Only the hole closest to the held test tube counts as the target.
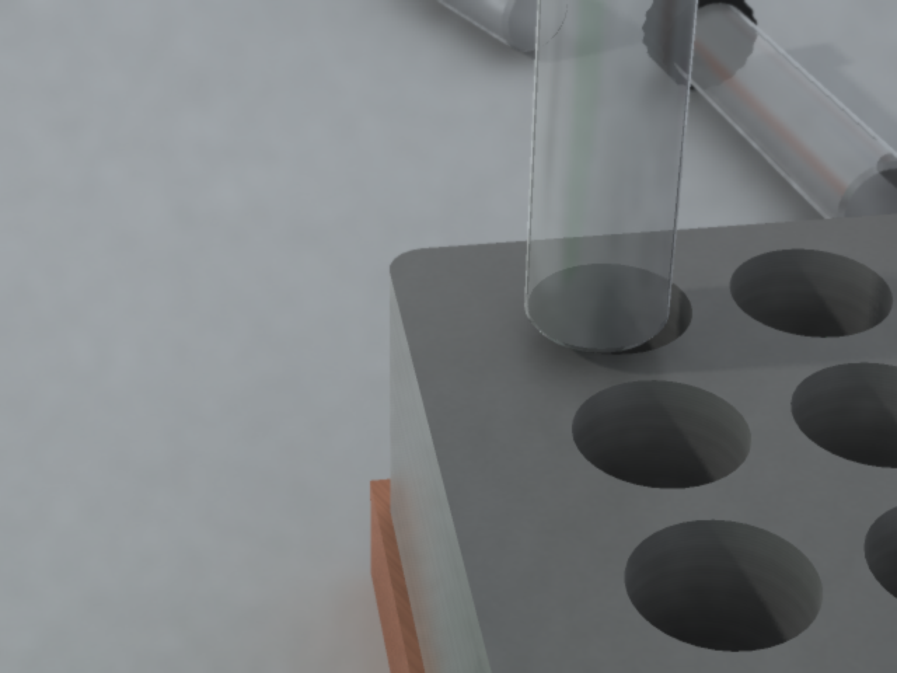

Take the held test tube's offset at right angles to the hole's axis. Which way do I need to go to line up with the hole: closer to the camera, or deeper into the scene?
Deeper into the scene.

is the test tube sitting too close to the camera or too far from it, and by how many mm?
too close to the camera, 5.7 mm

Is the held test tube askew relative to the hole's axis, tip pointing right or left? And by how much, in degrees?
0°

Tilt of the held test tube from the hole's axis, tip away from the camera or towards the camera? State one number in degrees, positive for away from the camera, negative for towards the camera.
0

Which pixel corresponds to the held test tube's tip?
[596, 315]

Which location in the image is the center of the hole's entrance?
[610, 307]

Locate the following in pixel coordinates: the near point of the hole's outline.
[607, 354]

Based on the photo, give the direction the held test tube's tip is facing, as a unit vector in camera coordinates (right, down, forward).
[-0.01, 0.82, 0.56]

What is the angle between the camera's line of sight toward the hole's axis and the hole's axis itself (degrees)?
57°

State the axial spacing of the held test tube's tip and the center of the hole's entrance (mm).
2.6 mm

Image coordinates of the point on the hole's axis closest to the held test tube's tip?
[611, 287]

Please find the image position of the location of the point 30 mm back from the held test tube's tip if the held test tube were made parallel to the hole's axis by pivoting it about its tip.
[613, 60]

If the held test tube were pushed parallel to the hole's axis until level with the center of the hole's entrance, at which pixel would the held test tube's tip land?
[594, 335]
